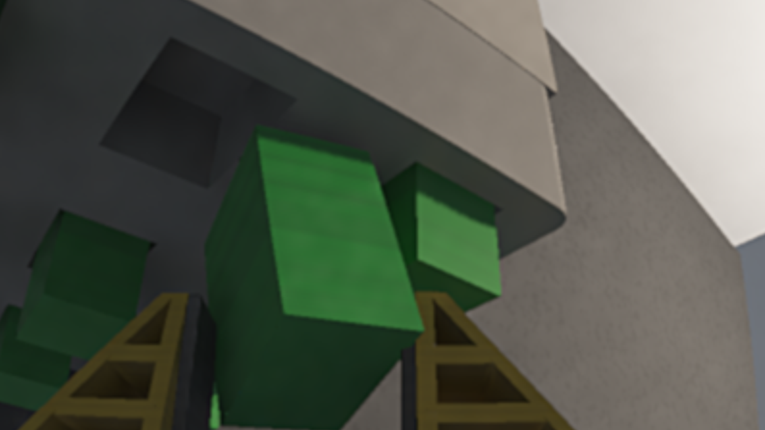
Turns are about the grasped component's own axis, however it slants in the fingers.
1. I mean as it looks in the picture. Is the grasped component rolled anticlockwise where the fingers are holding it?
No
